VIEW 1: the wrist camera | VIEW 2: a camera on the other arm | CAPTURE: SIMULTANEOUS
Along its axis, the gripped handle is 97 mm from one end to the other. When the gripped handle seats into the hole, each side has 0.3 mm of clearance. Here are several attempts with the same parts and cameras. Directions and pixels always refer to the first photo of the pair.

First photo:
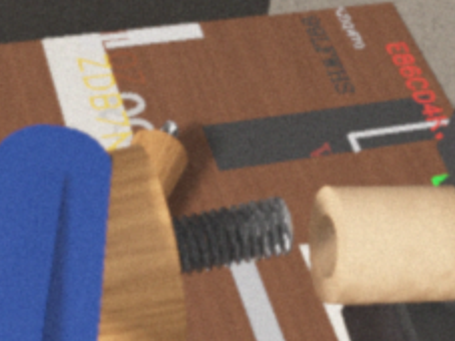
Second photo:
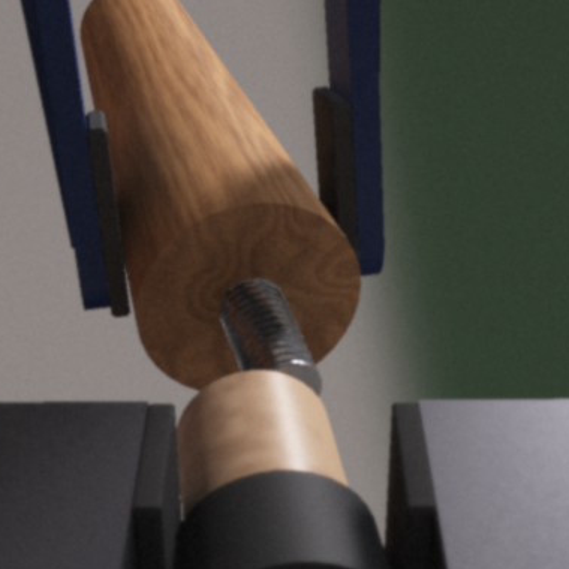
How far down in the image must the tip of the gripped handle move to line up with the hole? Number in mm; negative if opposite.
+2.8
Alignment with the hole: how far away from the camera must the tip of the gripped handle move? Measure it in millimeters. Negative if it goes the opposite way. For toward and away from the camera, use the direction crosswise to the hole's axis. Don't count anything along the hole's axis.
+3.6
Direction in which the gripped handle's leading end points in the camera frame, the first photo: [0.96, -0.20, 0.21]

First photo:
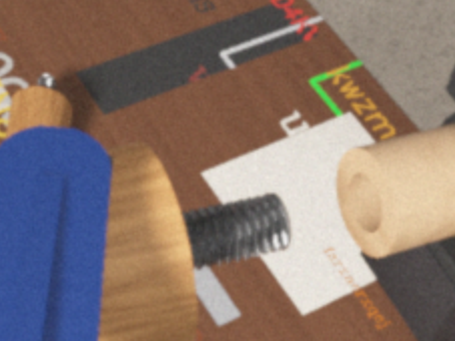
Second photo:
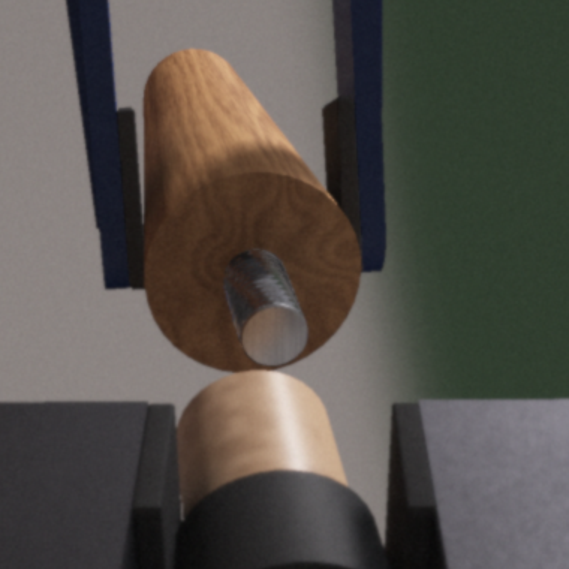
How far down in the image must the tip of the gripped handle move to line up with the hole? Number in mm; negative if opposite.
+0.7
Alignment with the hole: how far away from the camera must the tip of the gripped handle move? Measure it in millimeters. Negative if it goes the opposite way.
+4.7
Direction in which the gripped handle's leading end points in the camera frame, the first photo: [0.93, -0.22, 0.31]
